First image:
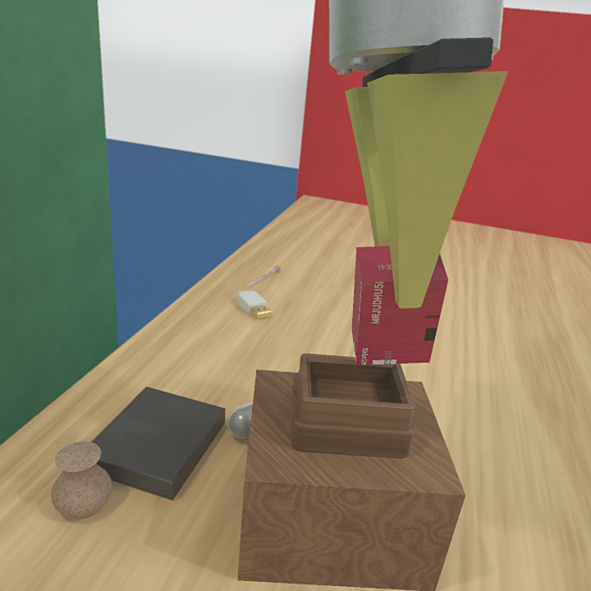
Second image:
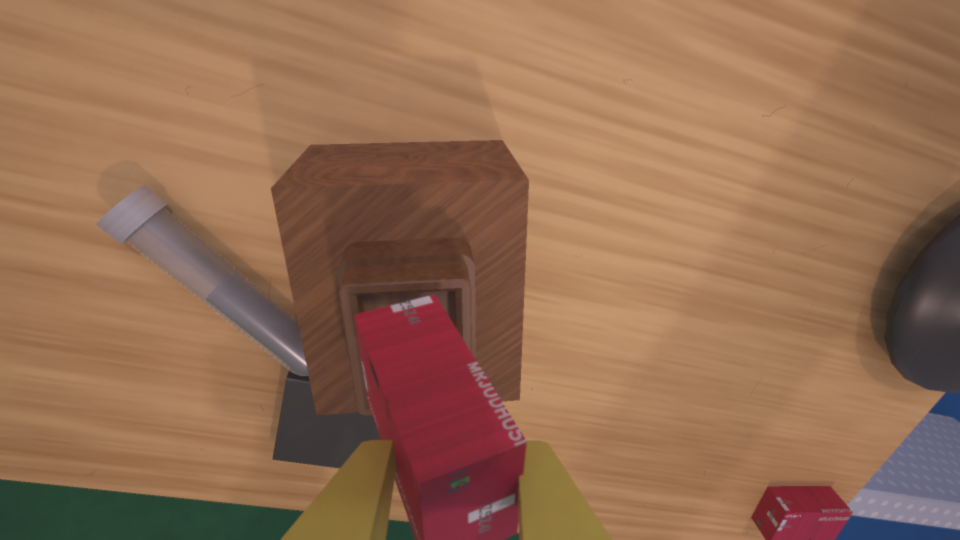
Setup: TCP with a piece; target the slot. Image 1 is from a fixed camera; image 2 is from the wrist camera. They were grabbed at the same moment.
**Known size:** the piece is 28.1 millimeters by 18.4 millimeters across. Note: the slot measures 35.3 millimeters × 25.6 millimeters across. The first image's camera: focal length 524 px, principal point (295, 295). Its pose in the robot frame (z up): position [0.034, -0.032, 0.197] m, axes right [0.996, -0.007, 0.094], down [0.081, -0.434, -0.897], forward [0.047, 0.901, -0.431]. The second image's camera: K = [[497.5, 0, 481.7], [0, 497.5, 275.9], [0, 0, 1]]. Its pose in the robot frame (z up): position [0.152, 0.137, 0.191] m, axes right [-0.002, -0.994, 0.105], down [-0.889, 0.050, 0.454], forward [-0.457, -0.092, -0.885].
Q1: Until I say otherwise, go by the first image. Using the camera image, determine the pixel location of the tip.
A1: (389, 345)
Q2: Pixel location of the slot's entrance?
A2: (354, 378)
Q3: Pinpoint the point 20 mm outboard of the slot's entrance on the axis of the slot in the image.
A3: (361, 336)
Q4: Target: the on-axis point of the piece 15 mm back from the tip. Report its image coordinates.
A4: (392, 319)
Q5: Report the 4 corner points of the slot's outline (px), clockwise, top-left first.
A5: (310, 358), (392, 364), (403, 401), (312, 394)
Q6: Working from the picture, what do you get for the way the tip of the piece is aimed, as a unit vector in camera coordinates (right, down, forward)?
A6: [0.04, 0.72, 0.70]
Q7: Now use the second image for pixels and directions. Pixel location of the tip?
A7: (400, 351)
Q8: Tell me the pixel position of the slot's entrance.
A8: (410, 352)
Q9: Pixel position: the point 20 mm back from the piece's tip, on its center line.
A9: (428, 412)
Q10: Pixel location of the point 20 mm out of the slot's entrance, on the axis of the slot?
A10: (409, 401)
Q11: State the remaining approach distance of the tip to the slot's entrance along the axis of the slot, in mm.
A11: 15.8 mm
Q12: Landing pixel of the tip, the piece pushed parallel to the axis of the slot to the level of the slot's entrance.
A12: (402, 315)
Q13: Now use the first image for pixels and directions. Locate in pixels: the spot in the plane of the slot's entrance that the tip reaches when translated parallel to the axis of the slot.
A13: (382, 378)
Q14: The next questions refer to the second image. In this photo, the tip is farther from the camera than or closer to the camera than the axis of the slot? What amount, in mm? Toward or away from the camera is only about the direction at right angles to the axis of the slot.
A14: 11.5 mm closer
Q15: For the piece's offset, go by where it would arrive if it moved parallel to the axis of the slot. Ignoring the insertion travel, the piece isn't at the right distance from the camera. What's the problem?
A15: It's too close to the camera.
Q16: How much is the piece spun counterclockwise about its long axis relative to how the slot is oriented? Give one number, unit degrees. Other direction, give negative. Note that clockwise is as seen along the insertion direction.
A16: 1
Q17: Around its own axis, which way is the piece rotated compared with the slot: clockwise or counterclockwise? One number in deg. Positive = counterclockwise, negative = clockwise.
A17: 1
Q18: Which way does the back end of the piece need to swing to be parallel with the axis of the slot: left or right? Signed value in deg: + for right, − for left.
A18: -19
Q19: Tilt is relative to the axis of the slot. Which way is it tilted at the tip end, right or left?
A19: left
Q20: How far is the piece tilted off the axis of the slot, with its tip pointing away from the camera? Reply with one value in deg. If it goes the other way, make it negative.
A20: -5
